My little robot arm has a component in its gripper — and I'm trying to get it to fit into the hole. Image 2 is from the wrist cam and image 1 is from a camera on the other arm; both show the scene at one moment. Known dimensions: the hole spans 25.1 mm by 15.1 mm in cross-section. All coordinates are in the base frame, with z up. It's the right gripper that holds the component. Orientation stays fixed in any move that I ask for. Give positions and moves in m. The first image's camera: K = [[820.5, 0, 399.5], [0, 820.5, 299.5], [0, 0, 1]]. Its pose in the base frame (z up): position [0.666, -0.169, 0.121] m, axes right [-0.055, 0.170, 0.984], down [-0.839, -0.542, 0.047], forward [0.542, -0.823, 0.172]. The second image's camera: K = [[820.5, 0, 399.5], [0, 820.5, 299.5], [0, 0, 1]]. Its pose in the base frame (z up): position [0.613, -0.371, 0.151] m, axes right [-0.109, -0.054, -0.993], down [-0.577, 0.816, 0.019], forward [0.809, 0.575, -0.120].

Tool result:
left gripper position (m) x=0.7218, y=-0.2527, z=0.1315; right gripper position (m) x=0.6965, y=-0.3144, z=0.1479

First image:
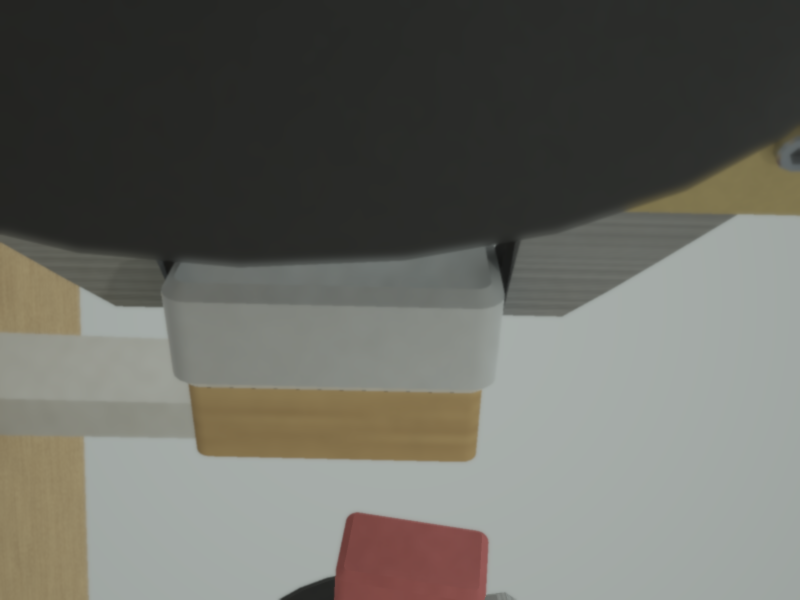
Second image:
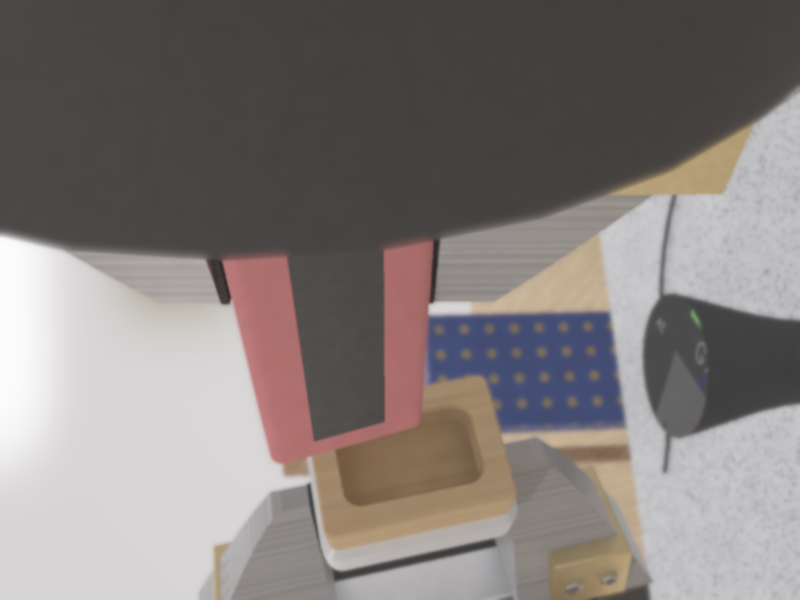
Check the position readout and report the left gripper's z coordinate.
0.1315

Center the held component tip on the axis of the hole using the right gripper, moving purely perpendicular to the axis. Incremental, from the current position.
x=0.0009, y=-0.0017, z=-0.0102
